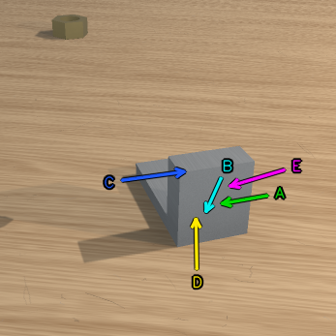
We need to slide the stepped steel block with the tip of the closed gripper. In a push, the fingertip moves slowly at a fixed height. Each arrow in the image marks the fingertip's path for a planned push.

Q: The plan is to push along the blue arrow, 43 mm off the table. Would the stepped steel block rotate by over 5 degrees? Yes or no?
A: Yes
